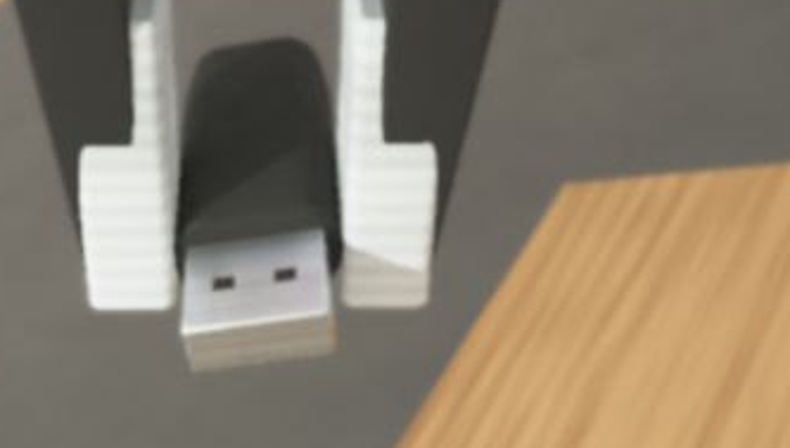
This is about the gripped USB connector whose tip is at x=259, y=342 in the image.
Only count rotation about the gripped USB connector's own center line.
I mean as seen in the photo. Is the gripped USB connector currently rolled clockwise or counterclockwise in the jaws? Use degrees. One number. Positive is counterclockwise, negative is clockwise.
+9

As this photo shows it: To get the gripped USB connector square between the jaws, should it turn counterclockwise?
No

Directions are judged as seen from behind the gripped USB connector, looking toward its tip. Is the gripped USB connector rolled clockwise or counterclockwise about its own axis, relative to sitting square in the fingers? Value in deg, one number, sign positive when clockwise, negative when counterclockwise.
+9
